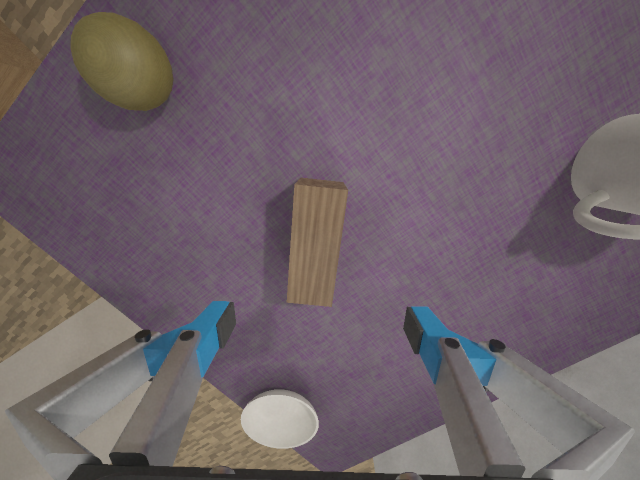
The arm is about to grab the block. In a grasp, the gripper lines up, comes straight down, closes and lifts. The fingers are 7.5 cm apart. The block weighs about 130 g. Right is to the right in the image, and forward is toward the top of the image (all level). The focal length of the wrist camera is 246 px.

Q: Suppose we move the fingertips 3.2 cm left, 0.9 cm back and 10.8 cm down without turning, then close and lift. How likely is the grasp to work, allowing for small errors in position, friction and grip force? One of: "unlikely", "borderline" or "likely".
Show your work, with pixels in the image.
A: Open fingertips: [242, 243] and [328, 246]
Their height above the table: 4.1 cm
Way in: a finger hits the block at [329, 244].
Answer: unlikely

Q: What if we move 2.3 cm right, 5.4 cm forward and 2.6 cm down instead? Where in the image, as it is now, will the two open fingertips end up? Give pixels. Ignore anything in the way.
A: [290, 182] and [451, 186]

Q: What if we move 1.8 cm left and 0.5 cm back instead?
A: [197, 322] and [362, 326]

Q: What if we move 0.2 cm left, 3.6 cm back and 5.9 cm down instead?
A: [266, 303] and [371, 306]

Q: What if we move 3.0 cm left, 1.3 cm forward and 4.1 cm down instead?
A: [205, 250] and [334, 253]

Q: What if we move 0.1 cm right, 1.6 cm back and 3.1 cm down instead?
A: [257, 302] and [385, 305]

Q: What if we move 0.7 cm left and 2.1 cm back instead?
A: [226, 350] and [384, 354]

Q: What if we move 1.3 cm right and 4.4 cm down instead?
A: [281, 268] and [404, 271]

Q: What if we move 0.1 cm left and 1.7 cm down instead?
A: [245, 292] and [392, 296]
